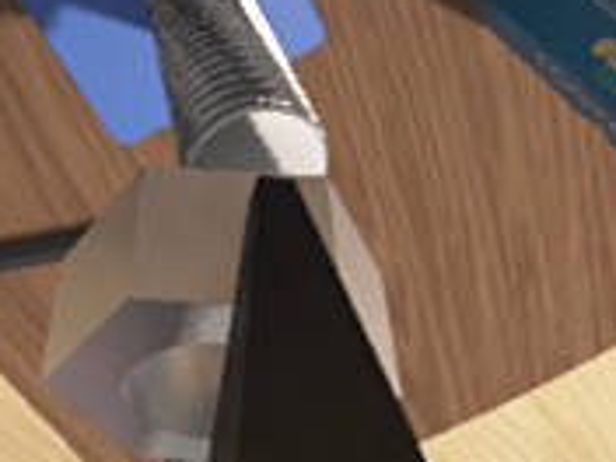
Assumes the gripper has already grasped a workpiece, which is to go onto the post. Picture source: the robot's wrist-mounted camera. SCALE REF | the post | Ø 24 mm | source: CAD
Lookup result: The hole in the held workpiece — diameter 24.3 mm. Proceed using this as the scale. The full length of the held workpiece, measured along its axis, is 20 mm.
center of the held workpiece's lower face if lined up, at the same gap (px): [287, 248]

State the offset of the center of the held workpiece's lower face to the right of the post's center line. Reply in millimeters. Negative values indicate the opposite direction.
-9.2

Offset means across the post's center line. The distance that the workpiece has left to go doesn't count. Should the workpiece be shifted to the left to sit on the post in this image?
No
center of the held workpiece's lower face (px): [223, 269]
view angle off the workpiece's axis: 51°
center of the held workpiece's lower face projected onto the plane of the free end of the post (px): [203, 190]
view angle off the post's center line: 37°
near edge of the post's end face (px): [242, 116]
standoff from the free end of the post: 18.8 mm

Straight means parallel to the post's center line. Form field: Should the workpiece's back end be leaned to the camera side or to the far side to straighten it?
The back end should be leaned 6° to the camera side.

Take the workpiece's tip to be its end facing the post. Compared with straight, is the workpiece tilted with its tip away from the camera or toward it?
It's tilted with its tip toward the camera.
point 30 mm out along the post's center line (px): [307, 303]
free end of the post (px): [258, 171]
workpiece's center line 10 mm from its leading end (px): [223, 328]

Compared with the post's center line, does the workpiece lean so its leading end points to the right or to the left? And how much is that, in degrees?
12° right

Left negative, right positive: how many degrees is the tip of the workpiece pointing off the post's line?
12°
